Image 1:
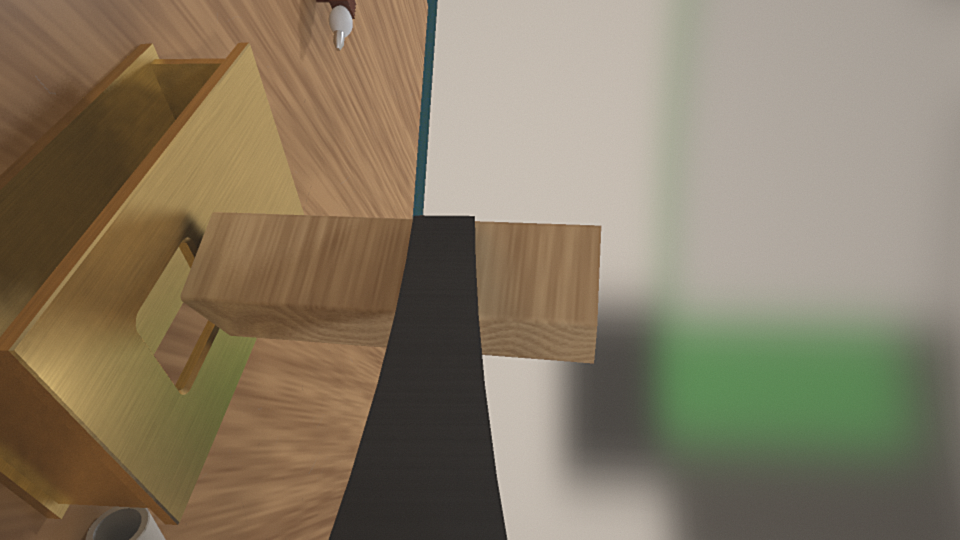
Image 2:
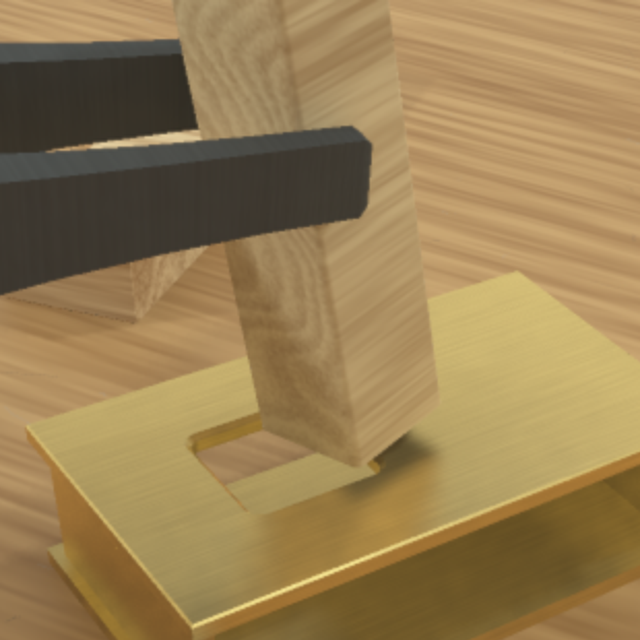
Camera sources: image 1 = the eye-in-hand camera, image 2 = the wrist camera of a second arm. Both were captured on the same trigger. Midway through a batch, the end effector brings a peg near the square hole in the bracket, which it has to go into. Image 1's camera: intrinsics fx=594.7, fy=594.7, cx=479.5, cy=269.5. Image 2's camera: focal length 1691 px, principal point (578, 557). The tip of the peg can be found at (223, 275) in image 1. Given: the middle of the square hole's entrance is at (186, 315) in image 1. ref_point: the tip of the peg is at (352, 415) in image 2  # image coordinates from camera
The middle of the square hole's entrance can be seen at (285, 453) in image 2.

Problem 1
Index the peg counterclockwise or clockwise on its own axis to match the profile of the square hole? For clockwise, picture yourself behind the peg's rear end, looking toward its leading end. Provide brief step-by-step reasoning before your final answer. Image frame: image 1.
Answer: Across its leading end, its midline runs from (207, 319) to (237, 234)
Matched to the square hole, that would run from (200, 311) to (244, 243)
So it's rolled about 18° counterclockwise
Answer: Clockwise

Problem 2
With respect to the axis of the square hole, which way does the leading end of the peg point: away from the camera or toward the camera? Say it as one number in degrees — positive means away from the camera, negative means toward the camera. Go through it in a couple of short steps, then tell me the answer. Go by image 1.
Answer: If it were straight, the peg would be seen about 63° from end-on
It's seen about 56° from end-on
Its rear end leans 63 - 56 = 7° toward the camera, so its leading end points away from the camera
Answer: 7

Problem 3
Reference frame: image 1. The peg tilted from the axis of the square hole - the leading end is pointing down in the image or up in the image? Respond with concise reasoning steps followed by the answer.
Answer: Leading end at (223, 275)
50 mm back along its center line: (422, 287)
If it were straight, that would be at (428, 279)
The difference has a component of 8.1 px down in the image
At about 4.33 px/mm, that's 8.1 / 4.33 = 1.9 mm
Its rear end leans asin(1.9 / 50) = 2° that way, so its leading end points up in the image
Answer: Up

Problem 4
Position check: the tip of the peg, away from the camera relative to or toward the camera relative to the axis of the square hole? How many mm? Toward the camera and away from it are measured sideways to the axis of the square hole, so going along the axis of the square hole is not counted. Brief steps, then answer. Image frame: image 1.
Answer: Image 1: leading end at (223, 275), square hole at (186, 315)
Image 2: leading end at (352, 415), square hole at (285, 453)
Let g be the gap along the axis, d the offset away from image 1's camera, and s the offset downward in image 1
s ≈ -9.6 mm
In image 1 it looks 7.4 mm out along the axis: 0.86 g + 0.5 d + 0.02 s = 7.4
In image 2 it looks 12.0 mm across the axis (right is positive): 0.93 d - 0.36 s = 12.0
Solving: g = 3.5 mm, d = 9.2 mm
Answer: 9.2 mm away

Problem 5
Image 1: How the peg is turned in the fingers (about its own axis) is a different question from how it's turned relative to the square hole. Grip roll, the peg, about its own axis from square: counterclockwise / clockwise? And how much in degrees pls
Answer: 24 degrees counterclockwise

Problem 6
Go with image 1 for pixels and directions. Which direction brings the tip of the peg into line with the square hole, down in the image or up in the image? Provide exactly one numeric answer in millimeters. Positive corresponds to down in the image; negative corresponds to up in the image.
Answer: 9.6
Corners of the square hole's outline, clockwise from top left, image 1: (188, 237), (225, 310), (185, 394), (135, 322)
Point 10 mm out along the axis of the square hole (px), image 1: (229, 317)
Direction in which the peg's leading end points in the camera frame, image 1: [-0.98, -0.05, 0.18]
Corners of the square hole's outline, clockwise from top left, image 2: (186, 439), (312, 397), (384, 466), (255, 514)
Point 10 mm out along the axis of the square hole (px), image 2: (282, 405)
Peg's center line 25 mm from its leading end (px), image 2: (331, 292)
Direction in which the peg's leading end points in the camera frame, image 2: [0.05, 0.76, 0.64]
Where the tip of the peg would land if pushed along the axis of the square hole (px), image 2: (352, 431)
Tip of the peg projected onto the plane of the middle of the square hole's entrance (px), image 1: (210, 275)
